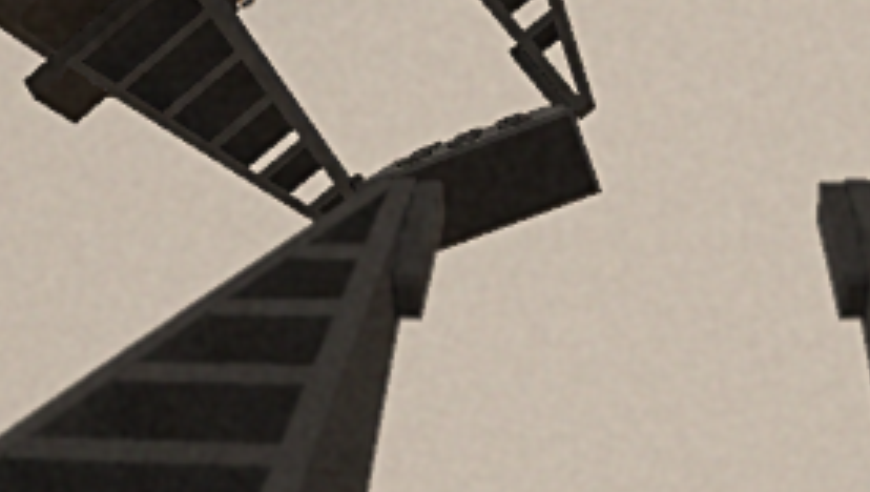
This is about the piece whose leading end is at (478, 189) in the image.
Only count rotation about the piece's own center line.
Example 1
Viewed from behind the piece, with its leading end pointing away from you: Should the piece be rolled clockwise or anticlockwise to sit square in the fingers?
clockwise
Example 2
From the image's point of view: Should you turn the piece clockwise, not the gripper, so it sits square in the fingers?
no
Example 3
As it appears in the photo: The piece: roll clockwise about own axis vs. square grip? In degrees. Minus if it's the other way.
+18.9
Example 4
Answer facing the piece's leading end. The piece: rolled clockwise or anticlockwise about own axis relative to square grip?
clockwise
